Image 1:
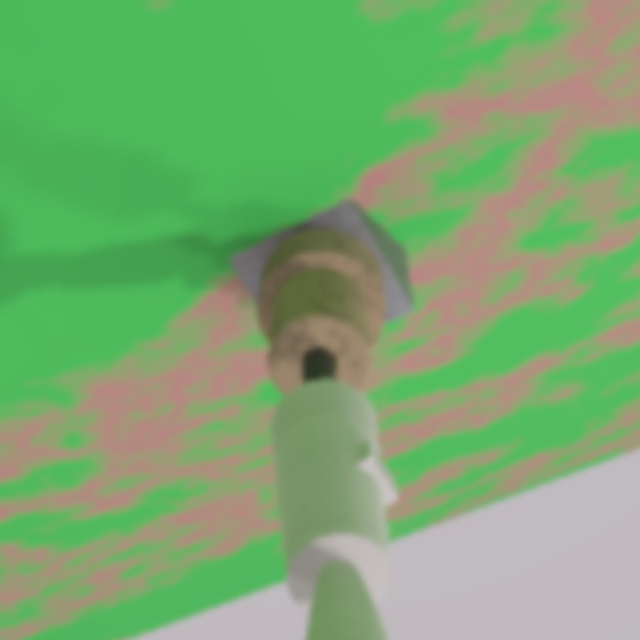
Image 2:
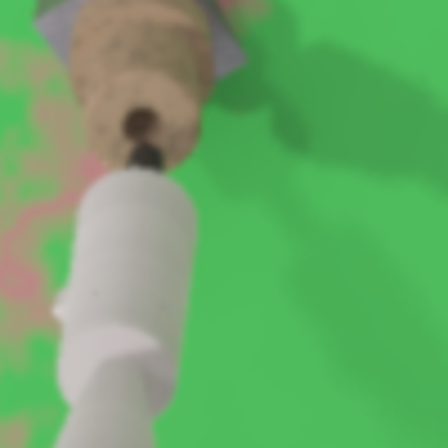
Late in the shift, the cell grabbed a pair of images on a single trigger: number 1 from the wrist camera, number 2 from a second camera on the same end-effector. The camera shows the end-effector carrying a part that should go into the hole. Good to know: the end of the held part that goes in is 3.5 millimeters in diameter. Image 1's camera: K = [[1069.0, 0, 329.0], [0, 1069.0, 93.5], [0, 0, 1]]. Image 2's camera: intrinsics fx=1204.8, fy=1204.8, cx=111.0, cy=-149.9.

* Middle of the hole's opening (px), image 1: (318, 363)
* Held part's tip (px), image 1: (316, 362)
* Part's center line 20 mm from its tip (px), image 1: (330, 489)
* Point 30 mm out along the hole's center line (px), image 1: (310, 558)
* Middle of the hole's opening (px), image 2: (143, 126)
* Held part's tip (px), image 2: (146, 158)
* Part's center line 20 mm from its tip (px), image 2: (129, 287)
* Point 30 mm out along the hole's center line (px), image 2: (148, 336)
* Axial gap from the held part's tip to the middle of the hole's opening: 2.8 mm
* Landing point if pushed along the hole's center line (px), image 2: (146, 143)
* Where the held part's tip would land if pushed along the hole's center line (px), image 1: (317, 348)

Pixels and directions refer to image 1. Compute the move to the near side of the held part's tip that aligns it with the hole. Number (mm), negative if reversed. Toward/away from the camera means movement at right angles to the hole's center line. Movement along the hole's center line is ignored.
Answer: -1.8

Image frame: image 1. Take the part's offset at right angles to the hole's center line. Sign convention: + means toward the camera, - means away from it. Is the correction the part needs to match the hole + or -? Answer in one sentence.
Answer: The correction is -.

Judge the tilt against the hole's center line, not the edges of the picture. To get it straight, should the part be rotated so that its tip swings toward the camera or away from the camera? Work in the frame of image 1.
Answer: Away from the camera

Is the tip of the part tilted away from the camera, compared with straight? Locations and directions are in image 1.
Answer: No

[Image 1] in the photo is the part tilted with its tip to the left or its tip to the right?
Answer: left
